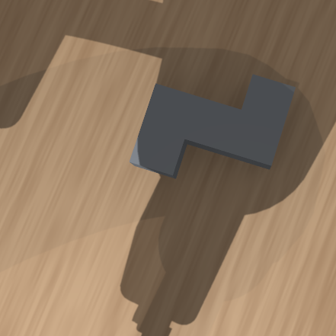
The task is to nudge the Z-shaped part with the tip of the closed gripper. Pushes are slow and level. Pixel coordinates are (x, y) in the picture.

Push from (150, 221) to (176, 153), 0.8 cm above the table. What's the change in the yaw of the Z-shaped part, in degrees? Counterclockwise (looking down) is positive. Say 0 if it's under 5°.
-12
